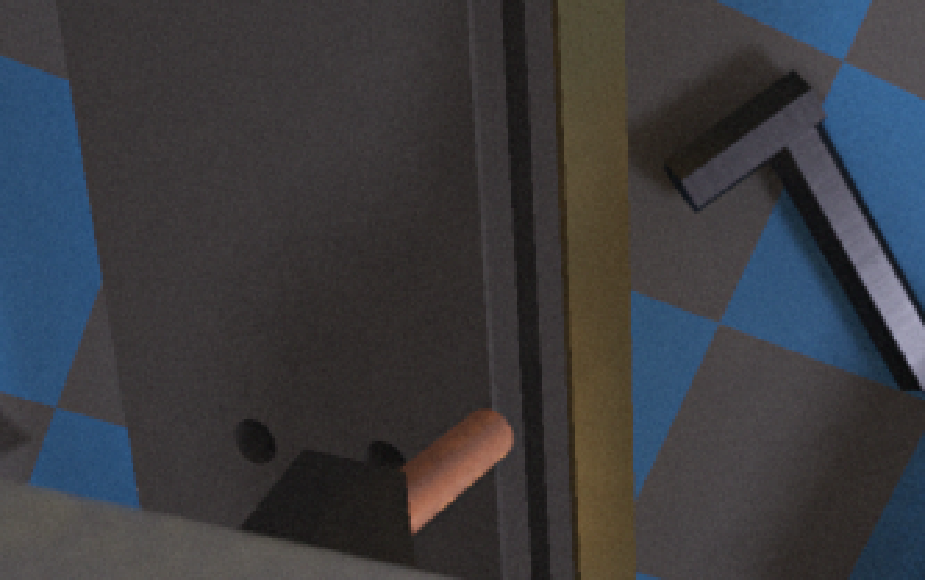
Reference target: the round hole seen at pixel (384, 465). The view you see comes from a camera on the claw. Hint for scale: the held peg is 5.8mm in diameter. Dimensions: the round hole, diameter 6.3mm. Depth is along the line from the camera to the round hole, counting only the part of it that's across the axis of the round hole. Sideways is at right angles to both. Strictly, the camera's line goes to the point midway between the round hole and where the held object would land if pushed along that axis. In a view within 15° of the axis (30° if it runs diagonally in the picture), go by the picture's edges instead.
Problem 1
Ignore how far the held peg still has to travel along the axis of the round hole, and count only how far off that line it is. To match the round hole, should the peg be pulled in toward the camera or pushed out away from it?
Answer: Pushed out

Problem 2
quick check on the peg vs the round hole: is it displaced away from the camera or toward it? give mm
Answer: toward the camera, 20.5 mm
